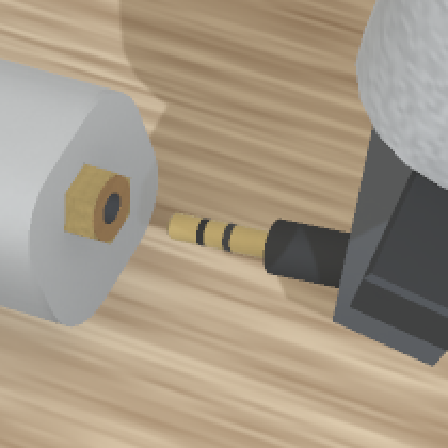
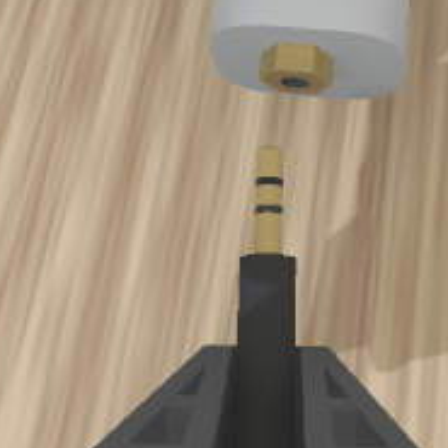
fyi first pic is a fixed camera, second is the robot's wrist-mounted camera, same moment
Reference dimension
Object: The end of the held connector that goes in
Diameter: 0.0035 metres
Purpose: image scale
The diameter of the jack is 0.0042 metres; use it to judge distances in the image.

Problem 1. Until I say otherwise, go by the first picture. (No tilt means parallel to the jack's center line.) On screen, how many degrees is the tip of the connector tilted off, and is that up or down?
4°, down
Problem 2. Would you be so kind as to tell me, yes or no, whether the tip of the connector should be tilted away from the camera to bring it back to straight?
Yes
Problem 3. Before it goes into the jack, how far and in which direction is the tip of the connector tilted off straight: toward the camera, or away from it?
3° toward the camera
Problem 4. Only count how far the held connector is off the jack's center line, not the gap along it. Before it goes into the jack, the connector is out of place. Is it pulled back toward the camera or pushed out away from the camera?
Pulled back
